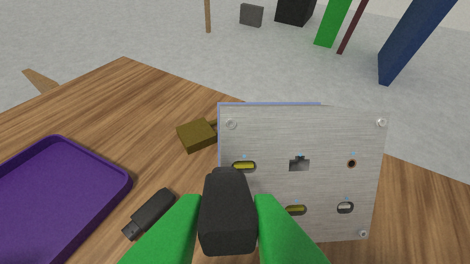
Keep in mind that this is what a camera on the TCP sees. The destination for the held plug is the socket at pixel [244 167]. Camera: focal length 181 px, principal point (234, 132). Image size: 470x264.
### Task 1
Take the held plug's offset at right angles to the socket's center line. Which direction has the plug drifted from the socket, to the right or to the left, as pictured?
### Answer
It has drifted to the left.
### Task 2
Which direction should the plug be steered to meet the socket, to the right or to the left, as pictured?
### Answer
It should be steered to the right.
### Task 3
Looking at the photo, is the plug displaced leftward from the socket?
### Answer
Yes
